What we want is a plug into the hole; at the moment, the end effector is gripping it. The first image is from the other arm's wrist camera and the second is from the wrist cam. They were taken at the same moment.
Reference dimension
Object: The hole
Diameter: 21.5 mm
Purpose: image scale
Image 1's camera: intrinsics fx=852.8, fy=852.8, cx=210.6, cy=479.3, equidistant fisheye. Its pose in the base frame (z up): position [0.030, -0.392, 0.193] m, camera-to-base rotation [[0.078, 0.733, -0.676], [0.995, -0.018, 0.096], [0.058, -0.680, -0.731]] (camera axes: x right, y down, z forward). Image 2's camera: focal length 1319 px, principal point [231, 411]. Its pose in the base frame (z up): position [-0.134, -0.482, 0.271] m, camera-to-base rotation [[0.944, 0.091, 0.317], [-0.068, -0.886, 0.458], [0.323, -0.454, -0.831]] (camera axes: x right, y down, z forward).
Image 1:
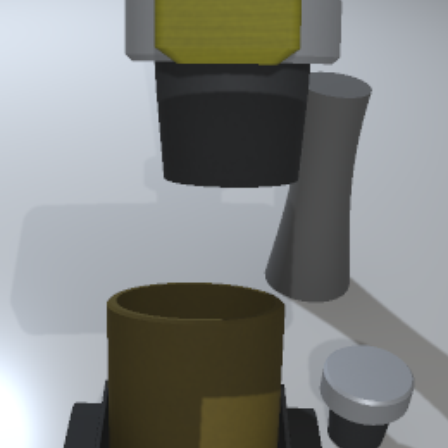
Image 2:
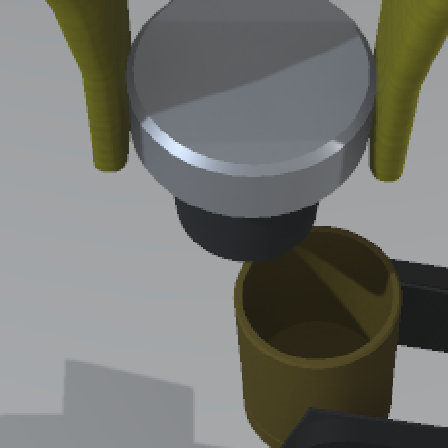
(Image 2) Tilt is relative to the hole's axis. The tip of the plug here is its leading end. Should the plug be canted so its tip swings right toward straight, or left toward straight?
Right
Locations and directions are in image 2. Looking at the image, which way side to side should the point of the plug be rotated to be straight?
Right
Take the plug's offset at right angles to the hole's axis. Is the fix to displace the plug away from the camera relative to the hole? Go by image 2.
No
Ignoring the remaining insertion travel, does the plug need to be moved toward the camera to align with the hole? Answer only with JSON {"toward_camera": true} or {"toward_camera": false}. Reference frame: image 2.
{"toward_camera": true}
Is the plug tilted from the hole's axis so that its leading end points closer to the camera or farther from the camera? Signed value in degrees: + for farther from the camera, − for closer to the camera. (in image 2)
1
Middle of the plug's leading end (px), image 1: [231, 177]
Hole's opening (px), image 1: [196, 299]
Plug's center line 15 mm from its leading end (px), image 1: [232, 72]
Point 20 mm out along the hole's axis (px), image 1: [199, 151]
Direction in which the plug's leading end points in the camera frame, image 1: [-0.01, 0.88, 0.48]
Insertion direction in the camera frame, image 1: [-0.02, 0.91, 0.42]
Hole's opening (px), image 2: [317, 293]
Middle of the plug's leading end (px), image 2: [247, 202]
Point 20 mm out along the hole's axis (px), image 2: [317, 210]
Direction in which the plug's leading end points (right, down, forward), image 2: [-0.01, 0.44, 0.90]
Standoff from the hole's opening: 16 mm
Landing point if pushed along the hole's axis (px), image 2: [252, 267]
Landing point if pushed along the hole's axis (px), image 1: [227, 286]
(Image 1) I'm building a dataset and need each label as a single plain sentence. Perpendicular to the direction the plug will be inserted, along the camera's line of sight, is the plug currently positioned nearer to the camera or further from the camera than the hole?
It is positioned further from the camera.
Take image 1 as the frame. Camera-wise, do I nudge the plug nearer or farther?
nearer
